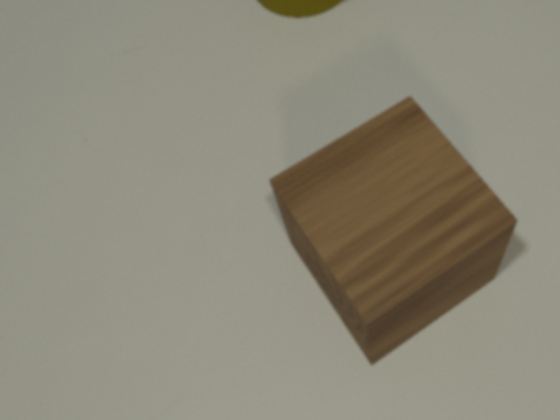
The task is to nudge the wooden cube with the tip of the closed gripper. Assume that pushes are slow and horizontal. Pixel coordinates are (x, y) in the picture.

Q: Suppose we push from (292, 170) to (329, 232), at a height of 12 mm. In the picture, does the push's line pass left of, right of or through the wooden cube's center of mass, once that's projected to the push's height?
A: Left of it

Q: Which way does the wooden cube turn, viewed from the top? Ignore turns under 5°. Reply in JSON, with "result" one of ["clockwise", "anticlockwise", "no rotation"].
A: {"result": "anticlockwise"}
